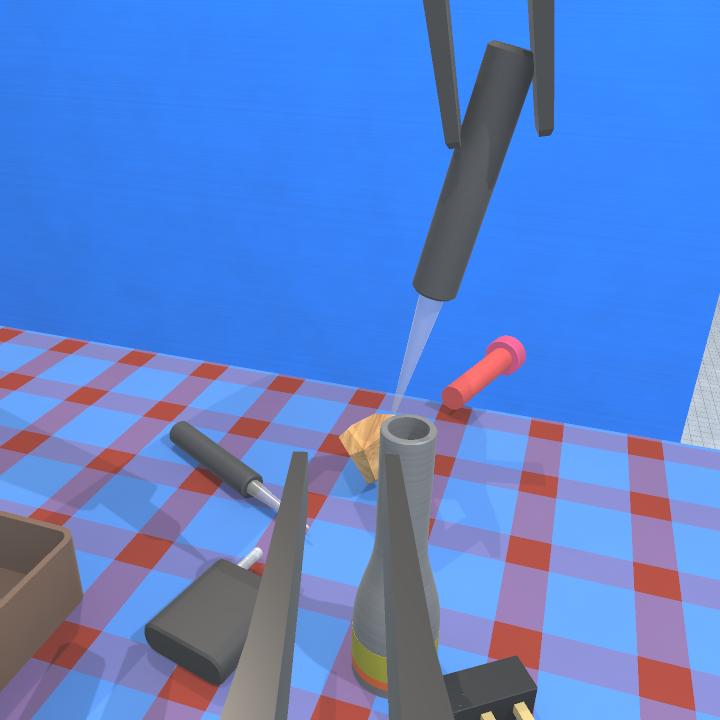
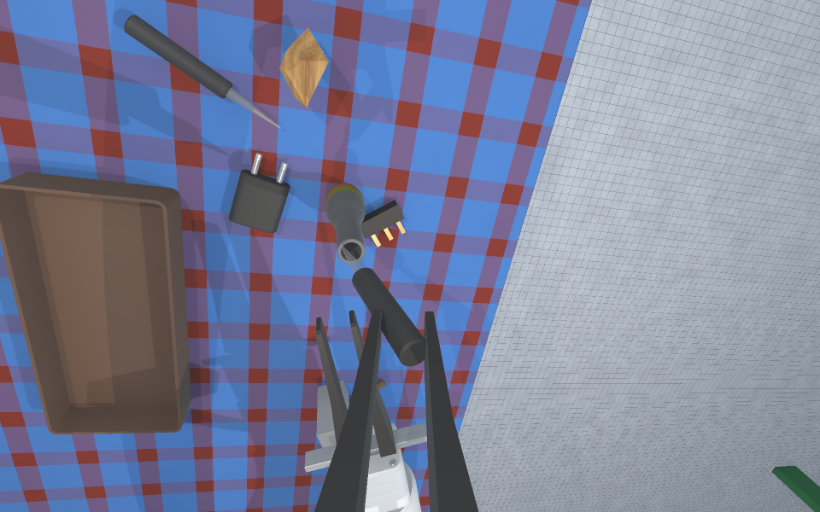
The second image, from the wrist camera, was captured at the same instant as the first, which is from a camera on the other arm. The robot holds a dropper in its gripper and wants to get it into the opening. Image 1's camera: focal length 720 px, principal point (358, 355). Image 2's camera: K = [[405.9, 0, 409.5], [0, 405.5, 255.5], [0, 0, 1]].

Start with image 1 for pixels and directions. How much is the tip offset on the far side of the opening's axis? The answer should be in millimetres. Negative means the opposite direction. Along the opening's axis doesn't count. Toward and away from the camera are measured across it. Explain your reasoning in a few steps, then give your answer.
Image 1: tip at (393, 411), opening at (408, 428)
Image 2: tip at (342, 247), opening at (351, 251)
Let g be the gap along the axis, d the offset away from image 1's camera, and s the offset to the right in image 1
s ≈ -4.8 mm
In image 1 it looks 4.8 mm out along the axis: 0.85 g + 0.53 d + 0.01 s = 4.8
In image 2 it looks -3.4 mm out along the axis: 0.43 g - 0.9 d + 0.01 s = -3.4
Solving: g = 2.6 mm, d = 5.0 mm
=> 5.0
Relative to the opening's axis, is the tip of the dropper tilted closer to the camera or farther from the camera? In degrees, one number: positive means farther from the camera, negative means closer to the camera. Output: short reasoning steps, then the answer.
If it were straight, the dropper would be seen about 59° from end-on
It's seen about 59° from end-on
Its rear end leans 59 - 59 = 0°
=> 0
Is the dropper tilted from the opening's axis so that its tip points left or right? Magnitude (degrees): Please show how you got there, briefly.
Tip at (393, 411)
50 mm back along its center line: (443, 260)
If it were straight, that would be at (402, 253)
The difference has a component of 41.7 px right
At about 3.69 px/mm, that's 41.7 / 3.69 = 11.3 mm
Its rear end leans asin(11.3 / 50) = 13° that way, so its tip points left
=> Left, 13 deg
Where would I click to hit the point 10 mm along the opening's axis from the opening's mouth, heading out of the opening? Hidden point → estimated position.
(410, 399)
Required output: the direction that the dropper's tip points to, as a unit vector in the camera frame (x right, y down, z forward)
[-0.25, 0.85, 0.46]
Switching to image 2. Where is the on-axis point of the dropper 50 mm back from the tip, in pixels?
(369, 286)
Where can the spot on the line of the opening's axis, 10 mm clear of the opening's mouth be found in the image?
(352, 259)
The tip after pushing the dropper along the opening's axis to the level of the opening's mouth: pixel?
(342, 245)
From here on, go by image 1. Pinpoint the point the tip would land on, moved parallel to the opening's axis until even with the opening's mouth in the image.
(393, 418)
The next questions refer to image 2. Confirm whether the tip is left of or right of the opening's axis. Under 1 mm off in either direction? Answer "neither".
Left
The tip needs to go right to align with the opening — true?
Yes
